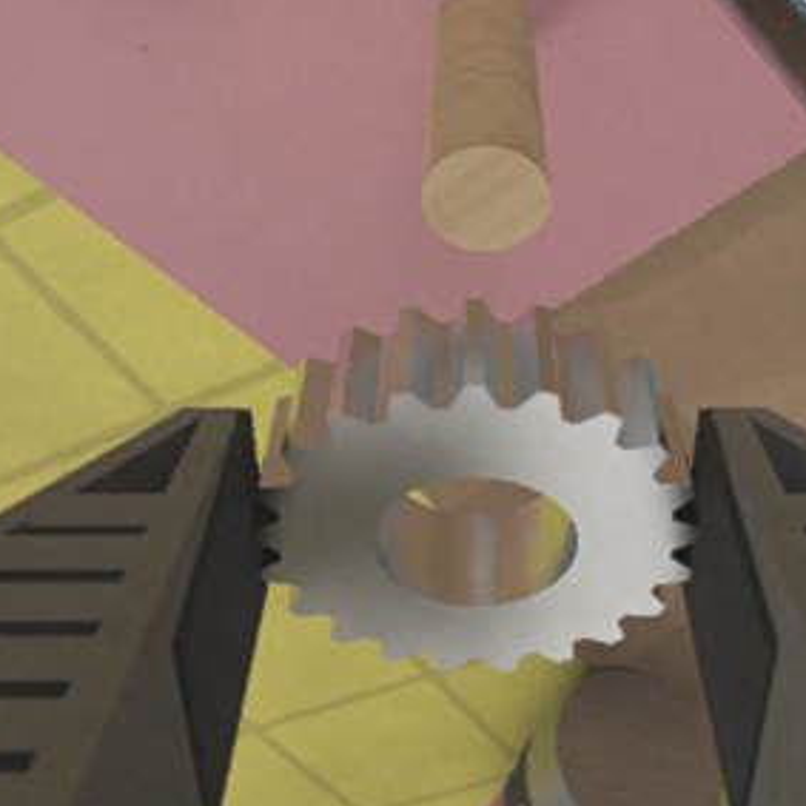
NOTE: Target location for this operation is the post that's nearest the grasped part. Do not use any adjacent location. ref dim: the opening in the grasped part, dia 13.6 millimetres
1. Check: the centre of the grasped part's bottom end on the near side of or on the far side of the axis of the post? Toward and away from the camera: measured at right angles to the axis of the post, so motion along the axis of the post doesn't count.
Near side
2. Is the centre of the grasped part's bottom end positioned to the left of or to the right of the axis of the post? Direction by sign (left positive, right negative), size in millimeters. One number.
+1.0
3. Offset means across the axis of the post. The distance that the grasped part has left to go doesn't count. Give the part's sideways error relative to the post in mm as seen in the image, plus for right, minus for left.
-1.0 mm
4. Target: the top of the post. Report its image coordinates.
(485, 200)
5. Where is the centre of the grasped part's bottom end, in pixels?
(475, 454)
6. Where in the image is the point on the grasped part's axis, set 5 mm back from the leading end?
(475, 513)
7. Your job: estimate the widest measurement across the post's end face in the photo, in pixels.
130
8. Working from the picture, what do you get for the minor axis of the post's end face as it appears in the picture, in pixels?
104
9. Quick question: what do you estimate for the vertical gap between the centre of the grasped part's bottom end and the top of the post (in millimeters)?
33.5
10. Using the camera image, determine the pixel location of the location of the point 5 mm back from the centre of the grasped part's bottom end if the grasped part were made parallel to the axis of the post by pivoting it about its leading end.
(475, 513)
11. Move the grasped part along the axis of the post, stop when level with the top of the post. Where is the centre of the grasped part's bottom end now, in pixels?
(475, 183)
